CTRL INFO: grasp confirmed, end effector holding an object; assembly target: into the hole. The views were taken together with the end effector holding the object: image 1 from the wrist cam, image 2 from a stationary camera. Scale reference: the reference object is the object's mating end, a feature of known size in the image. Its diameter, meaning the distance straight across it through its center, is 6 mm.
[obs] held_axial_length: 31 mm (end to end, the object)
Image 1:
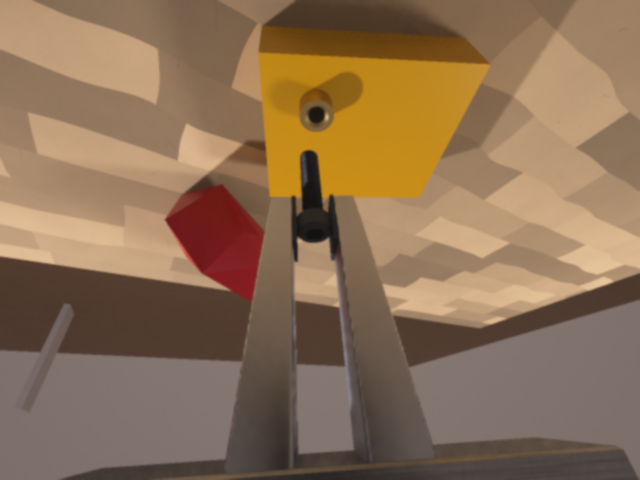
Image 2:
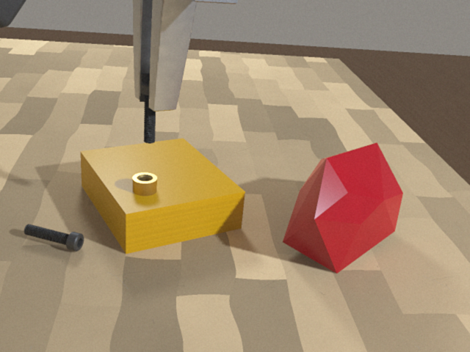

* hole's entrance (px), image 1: [316, 116]
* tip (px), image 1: [308, 156]
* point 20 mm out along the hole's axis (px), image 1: [320, 151]
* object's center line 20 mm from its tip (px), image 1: [312, 203]
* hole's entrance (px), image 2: [144, 177]
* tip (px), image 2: [149, 141]
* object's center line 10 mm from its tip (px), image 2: [149, 123]
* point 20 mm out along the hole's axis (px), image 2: [145, 143]
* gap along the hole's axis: 22.4 mm
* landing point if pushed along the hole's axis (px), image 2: [148, 180]
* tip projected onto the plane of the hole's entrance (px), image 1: [305, 117]
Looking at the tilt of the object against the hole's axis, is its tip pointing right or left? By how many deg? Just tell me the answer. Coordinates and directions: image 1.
0 degrees
